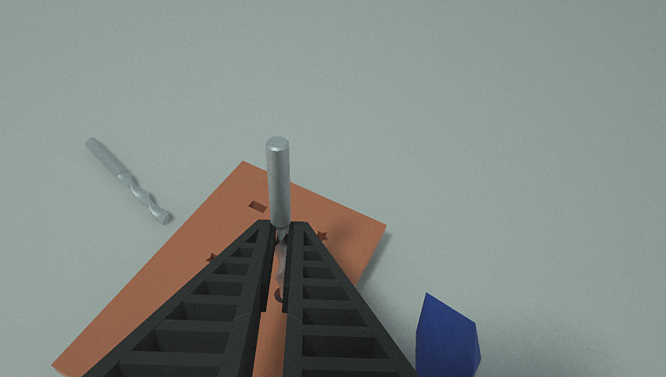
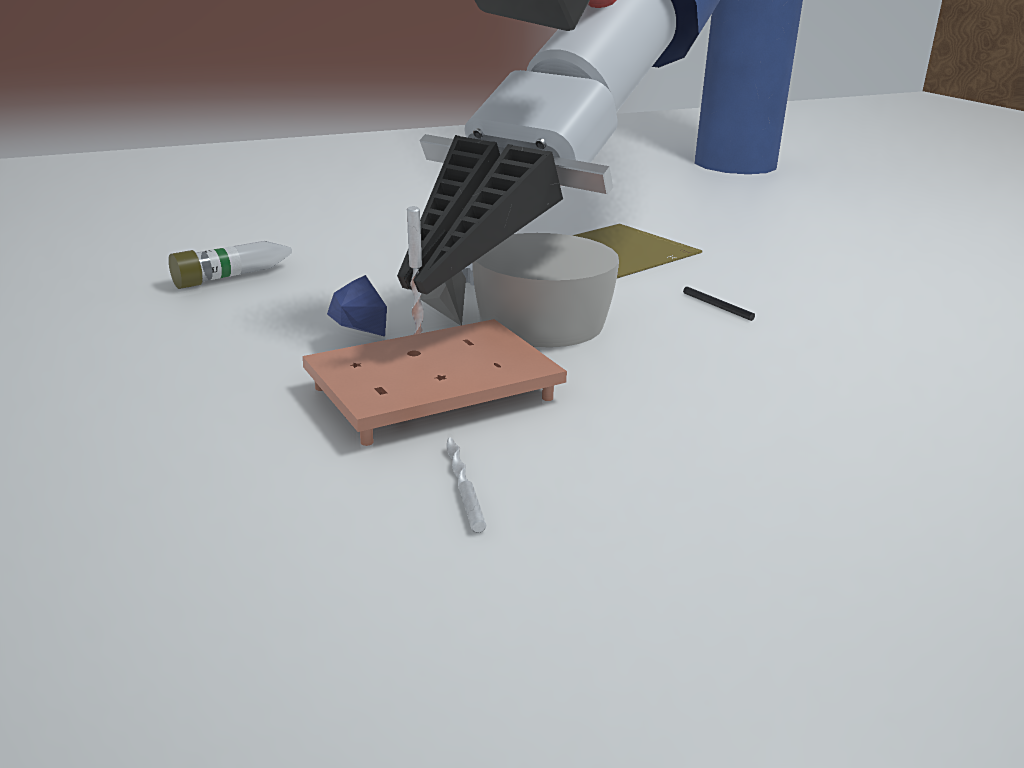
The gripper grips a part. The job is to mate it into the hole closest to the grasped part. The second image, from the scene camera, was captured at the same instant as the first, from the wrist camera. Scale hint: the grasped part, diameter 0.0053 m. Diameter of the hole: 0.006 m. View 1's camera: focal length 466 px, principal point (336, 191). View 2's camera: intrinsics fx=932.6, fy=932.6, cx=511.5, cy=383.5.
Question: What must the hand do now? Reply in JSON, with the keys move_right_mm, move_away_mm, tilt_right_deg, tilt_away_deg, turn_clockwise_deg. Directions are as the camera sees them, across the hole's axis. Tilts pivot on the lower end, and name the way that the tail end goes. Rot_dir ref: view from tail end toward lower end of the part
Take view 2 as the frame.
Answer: {"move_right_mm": -2.1, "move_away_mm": -3.1, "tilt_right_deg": 1, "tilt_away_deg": 6, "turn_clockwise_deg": 0}
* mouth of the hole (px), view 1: (283, 294)
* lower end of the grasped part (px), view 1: (284, 291)
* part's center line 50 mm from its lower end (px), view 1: (278, 166)
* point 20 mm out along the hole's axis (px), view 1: (284, 261)
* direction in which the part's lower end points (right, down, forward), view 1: [-0.05, 0.73, 0.69]
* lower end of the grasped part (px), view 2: (418, 332)
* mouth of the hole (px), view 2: (413, 353)
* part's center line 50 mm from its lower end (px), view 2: (413, 225)
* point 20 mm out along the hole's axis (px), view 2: (413, 310)
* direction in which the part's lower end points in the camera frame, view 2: [-0.02, 0.84, 0.54]
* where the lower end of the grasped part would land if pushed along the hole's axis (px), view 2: (418, 350)
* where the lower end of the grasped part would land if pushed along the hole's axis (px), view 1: (283, 305)
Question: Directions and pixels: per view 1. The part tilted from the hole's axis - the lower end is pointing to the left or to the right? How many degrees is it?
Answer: right, 3°
